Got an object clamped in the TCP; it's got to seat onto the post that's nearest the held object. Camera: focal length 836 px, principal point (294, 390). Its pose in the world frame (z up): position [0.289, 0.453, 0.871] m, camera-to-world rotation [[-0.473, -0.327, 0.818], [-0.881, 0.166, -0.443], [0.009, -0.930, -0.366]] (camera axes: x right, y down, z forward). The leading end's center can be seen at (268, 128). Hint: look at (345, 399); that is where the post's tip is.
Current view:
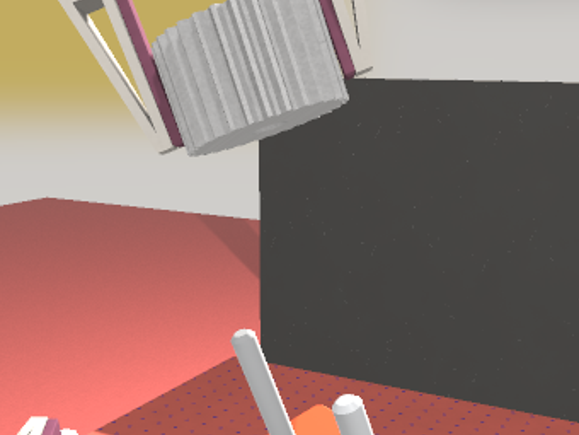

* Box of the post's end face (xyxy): [336, 394, 354, 405]
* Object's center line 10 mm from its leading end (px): (249, 69)
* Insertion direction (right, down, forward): [0.31, 0.81, 0.50]
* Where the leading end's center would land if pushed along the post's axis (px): (357, 390)
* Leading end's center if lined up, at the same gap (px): (252, 136)
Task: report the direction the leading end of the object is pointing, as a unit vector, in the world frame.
[-0.30, -0.21, -0.93]
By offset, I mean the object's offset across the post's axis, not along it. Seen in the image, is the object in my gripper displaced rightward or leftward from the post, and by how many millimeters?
Rightward, 3.0 mm
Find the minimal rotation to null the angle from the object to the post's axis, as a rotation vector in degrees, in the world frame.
[-8, -16, 6]
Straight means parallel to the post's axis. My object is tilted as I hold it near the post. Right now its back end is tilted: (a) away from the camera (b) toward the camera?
a
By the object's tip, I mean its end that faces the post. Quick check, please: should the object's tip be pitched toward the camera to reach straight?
No
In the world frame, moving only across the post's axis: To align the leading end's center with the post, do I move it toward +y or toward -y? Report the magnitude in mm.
3.3 mm +y
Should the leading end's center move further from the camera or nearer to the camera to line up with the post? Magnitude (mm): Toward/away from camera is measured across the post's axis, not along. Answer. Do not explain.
2.1 mm nearer
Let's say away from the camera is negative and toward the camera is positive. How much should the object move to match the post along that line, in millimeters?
+2.1 mm
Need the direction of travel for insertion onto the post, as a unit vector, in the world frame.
[0.00, -0.36, -0.93]
